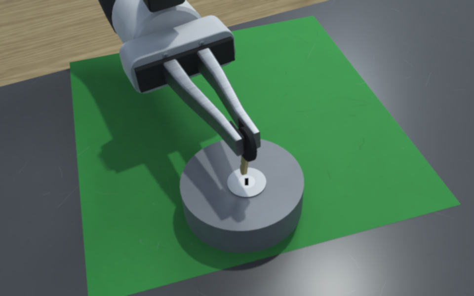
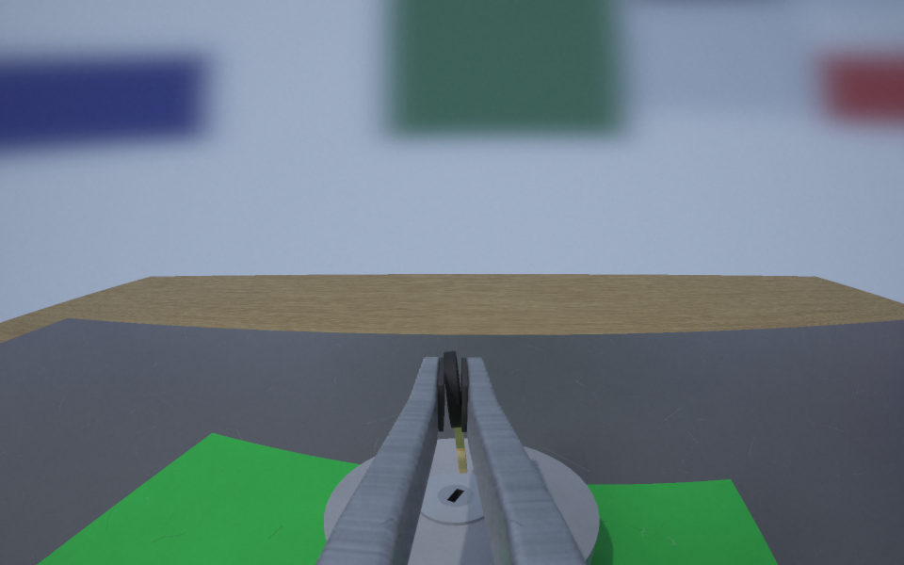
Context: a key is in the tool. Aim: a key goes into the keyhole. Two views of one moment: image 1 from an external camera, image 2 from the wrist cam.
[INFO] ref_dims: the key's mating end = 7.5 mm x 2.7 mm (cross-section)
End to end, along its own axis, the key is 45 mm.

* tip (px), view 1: (242, 173)
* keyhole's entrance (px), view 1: (246, 181)
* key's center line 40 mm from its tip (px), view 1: (247, 136)
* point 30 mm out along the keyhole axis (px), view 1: (245, 155)
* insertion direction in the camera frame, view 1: [0.04, 0.71, 0.70]
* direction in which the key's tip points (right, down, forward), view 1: [-0.07, 0.70, 0.71]
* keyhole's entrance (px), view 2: (455, 495)
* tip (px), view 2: (463, 471)
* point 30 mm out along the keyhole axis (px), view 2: (454, 427)
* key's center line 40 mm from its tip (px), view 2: (451, 368)
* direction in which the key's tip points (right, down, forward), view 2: [0.11, 0.99, 0.13]
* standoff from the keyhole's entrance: 11.2 mm
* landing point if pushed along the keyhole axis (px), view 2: (463, 495)
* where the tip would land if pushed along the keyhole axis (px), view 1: (243, 183)
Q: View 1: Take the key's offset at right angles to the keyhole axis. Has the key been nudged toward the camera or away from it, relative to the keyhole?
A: Toward it
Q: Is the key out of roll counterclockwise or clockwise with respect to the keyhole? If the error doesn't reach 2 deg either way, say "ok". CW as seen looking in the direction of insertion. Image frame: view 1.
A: counterclockwise
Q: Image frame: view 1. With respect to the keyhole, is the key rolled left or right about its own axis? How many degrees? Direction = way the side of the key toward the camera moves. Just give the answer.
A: right, 28 deg
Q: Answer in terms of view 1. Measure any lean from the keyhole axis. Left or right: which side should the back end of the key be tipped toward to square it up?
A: Left
